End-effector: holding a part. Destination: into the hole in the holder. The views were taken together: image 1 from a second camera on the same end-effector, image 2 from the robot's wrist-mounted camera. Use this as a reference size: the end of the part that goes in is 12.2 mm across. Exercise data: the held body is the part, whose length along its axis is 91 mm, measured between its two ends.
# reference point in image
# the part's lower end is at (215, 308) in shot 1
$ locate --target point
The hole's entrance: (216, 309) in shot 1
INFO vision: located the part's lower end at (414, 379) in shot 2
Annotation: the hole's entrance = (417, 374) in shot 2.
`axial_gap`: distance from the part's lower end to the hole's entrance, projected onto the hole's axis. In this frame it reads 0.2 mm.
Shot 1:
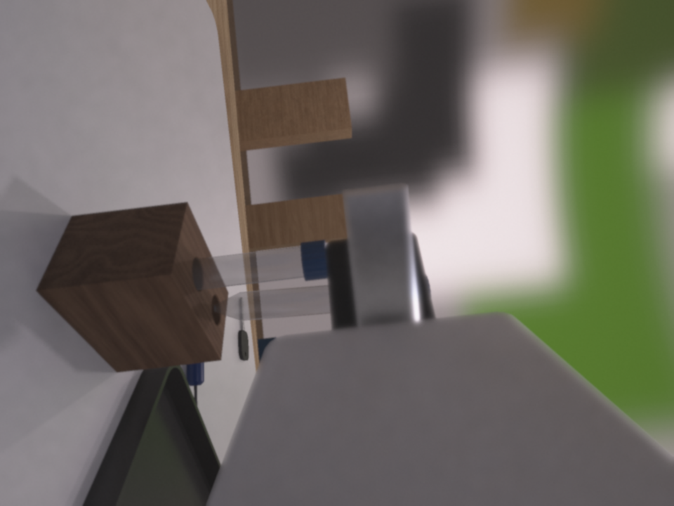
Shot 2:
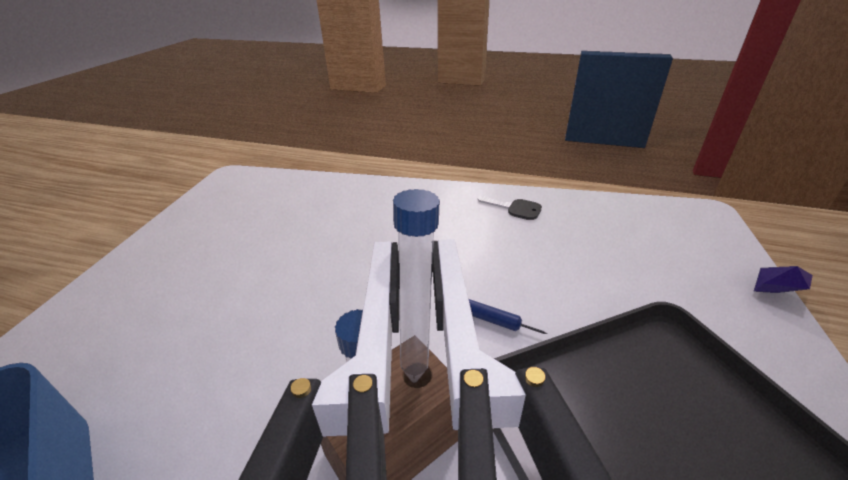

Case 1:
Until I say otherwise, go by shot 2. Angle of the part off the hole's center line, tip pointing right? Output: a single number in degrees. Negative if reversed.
-3

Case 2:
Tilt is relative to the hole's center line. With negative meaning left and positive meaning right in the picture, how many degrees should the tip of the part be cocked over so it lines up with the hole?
3°

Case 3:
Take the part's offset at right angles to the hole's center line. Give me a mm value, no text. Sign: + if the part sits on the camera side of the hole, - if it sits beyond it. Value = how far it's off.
2

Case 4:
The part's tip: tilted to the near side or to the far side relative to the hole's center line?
near side

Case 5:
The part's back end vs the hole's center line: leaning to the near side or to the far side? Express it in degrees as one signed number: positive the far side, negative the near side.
2

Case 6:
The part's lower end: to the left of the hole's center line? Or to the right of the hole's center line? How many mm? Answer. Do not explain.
left, 2 mm

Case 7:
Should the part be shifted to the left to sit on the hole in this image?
No
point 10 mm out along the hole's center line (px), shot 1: (239, 307)
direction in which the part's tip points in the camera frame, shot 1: [-1.00, 0.08, -0.04]
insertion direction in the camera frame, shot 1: [-0.99, 0.12, 0.01]
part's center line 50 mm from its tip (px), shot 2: (415, 295)
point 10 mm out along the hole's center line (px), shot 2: (416, 361)
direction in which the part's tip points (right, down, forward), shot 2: [-0.02, 0.82, 0.57]
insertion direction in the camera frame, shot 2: [0.03, 0.80, 0.60]
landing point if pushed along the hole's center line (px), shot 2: (414, 379)
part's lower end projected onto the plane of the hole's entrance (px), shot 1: (214, 308)

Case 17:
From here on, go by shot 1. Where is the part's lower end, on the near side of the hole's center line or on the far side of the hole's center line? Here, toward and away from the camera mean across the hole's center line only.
near side
